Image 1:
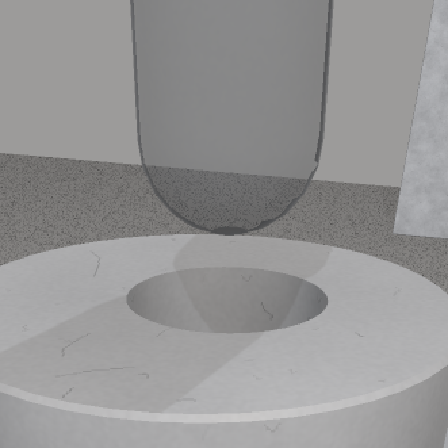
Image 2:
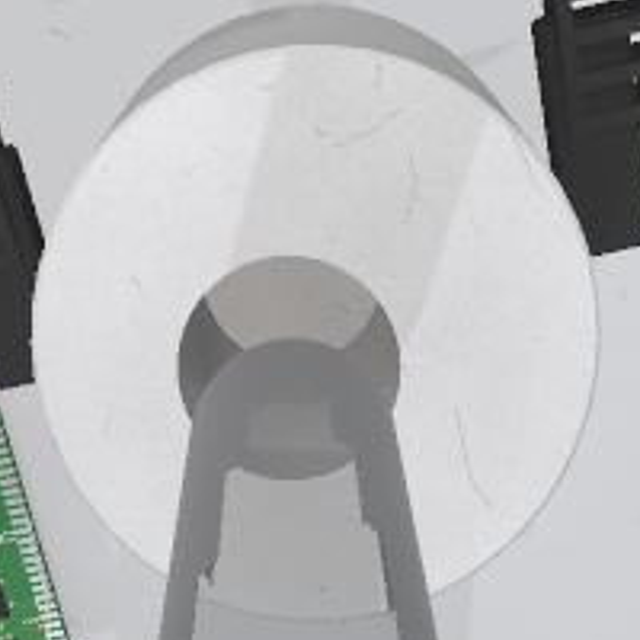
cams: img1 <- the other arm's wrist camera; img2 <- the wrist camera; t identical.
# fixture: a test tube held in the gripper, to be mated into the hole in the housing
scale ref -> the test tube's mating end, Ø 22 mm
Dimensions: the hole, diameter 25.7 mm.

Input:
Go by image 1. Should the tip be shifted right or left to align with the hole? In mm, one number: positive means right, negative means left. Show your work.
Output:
Tip at [229, 230], hole at [226, 296]
Gap along the axis ≈ 7.4 mm
Pushed straight in, it lands at [228, 288]
Its miss has a component of 1.3 px right
Scale that way ≈ 7.7 px/mm
Offset = 1.3 / 7.7 = 0.2 mm
So: -0.2

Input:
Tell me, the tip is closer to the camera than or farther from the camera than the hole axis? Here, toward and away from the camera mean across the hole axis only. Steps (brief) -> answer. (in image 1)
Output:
Image 1: tip at [229, 230], hole at [226, 296]
Image 2: tip at [292, 416], hole at [289, 371]
Let g be the gap along the axis, d the offset away from image 1's camera, and s the offset to the right in image 1
s ≈ 0.2 mm
In image 1 it looks 8.0 mm out along the axis: 0.95 g + 0.32 d = 8.0
In image 2 it looks 4.9 mm out along the axis: 0.25 g + 0.95 d + 0.21 s = 4.9
Solving: g = 7.4 mm, d = 3.2 mm
So: farther

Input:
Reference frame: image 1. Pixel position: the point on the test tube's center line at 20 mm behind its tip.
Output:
[231, 47]

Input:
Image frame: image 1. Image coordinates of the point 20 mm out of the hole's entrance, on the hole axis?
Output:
[230, 123]

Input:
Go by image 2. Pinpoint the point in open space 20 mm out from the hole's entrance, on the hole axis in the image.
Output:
[287, 420]

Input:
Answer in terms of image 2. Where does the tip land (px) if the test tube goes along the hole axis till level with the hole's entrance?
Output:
[292, 398]
